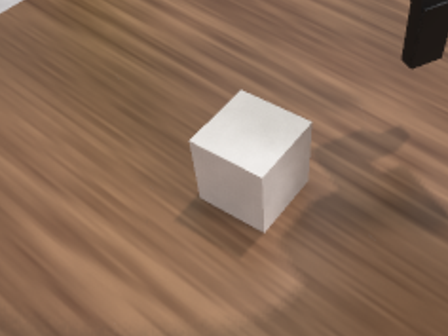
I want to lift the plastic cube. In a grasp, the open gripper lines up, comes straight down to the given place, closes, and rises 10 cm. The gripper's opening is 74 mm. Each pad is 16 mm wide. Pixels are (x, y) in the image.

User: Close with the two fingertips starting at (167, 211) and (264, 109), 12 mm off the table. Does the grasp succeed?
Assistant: Yes.
